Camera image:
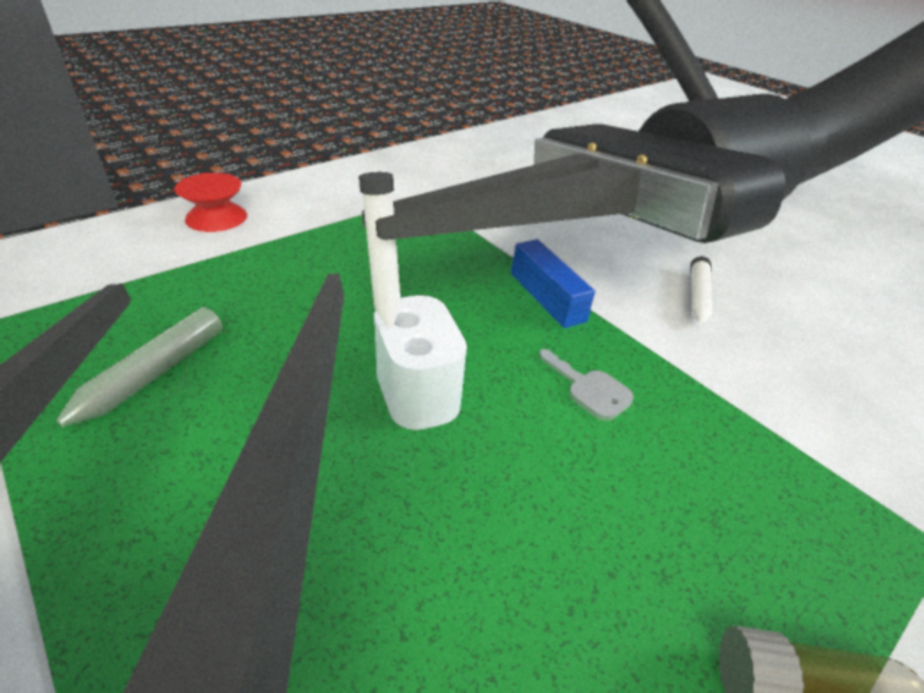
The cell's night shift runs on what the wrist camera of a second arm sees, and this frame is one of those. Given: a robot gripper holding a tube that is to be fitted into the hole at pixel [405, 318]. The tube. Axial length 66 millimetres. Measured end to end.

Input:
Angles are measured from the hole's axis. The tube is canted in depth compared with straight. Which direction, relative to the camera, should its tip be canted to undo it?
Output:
Away from the camera
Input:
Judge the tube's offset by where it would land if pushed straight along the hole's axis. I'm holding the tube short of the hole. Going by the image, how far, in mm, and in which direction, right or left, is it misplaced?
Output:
7.3 mm, left
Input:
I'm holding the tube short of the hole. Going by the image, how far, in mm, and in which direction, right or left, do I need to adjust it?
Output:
7.3 mm, right
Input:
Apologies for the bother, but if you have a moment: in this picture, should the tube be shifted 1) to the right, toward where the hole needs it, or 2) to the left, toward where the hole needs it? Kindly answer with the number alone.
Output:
1
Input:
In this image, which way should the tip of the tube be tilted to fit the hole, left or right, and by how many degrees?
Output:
Left, 4 degrees
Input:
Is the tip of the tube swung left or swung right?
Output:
It's swung right.
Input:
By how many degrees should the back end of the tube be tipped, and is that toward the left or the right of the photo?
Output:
4°, toward the right.
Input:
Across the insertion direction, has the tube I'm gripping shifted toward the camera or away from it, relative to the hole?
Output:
It has shifted toward the camera.
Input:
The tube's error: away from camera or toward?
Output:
Toward the camera.
